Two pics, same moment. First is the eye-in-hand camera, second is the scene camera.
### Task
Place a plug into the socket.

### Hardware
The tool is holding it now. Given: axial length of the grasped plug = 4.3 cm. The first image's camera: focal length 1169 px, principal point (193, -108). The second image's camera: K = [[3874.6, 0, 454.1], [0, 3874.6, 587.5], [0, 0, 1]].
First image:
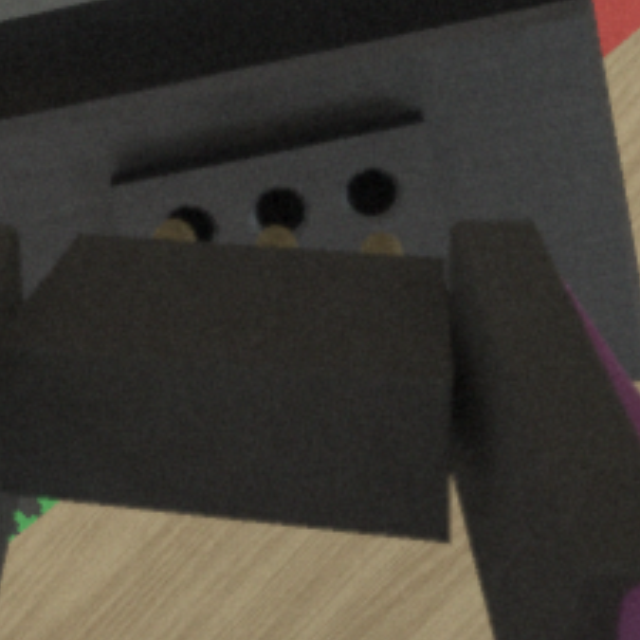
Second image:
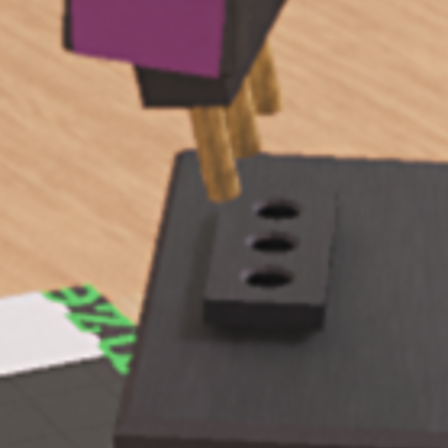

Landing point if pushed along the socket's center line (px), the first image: (272, 186)
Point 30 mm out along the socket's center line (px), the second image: (277, 48)
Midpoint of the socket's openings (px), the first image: (280, 214)

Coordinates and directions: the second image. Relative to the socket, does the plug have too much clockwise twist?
Yes.

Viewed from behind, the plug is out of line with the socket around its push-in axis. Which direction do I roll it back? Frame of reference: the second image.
Counterclockwise
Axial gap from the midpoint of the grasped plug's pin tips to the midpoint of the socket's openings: 14.3 mm

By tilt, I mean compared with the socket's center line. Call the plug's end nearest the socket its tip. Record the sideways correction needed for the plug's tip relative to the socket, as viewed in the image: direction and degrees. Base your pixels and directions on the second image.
Left, 12°

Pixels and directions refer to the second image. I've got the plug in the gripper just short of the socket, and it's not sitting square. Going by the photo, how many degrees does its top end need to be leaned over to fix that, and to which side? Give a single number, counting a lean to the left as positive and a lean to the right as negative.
-12°
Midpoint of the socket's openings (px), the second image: (272, 242)

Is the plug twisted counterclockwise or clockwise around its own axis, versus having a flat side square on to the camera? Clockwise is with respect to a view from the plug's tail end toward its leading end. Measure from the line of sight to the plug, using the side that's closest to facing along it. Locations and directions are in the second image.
Clockwise
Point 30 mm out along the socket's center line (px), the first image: (292, 360)
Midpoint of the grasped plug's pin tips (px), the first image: (276, 245)
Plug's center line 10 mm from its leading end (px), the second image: (233, 89)
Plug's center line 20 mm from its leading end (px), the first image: (253, 318)
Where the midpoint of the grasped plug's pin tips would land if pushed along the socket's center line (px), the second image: (244, 241)

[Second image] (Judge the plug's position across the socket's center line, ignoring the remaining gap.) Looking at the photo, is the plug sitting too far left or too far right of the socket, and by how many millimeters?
Too far left, 4.1 mm

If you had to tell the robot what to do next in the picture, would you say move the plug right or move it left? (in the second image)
I'd say move it right.
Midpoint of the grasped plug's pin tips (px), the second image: (246, 150)

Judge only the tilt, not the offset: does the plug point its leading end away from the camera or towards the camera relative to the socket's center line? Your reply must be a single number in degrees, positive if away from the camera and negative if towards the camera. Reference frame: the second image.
6

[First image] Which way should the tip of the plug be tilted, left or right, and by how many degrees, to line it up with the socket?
Left, 8 degrees

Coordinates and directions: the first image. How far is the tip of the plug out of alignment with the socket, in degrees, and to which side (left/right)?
8 degrees, right

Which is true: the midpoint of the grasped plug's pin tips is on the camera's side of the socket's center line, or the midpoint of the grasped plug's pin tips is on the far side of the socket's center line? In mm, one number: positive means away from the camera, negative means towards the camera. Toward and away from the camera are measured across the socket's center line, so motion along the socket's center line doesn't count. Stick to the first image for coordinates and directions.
-4.0

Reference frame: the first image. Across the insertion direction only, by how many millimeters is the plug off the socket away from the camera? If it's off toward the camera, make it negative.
-4.0 mm
